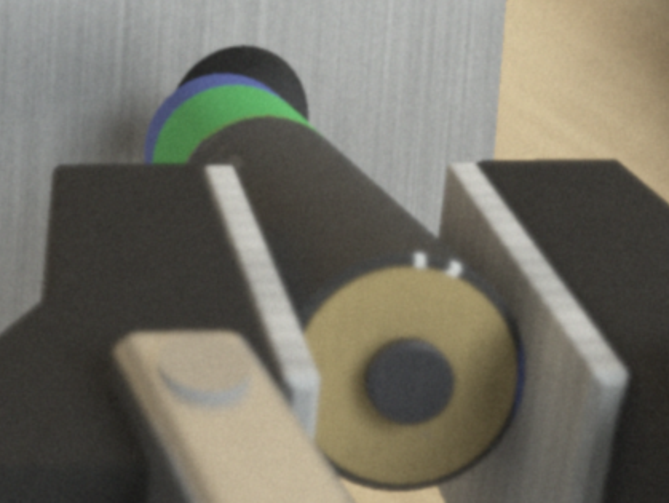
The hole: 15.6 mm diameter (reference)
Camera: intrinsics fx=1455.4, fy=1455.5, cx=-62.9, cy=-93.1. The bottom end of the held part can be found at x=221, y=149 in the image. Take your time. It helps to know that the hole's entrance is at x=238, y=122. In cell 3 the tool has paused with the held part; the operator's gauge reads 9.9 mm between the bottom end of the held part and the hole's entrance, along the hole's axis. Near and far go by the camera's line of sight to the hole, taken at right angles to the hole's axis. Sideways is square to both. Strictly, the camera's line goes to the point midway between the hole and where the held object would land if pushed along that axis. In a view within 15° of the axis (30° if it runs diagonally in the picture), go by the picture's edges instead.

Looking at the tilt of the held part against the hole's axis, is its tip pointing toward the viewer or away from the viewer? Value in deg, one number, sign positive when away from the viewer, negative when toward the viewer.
+13

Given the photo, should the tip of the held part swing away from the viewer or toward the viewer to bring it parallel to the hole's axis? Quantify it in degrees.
toward, 13 deg

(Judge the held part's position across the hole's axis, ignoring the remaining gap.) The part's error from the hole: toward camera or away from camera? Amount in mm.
Toward camera, 6 mm.

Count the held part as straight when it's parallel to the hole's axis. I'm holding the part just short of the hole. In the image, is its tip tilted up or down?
Up

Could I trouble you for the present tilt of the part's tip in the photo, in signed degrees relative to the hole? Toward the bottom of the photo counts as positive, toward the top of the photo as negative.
-7°
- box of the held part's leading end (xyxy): [143, 73, 298, 225]
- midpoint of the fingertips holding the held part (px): x=324, y=302
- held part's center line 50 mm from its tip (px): x=405, y=376
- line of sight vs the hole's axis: 30 deg
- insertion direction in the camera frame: [-0.27, -0.09, 0.96]
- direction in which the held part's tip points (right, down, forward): [-0.02, -0.09, 1.00]
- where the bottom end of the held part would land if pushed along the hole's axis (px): x=175, y=124
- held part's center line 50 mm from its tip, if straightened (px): x=606, y=362
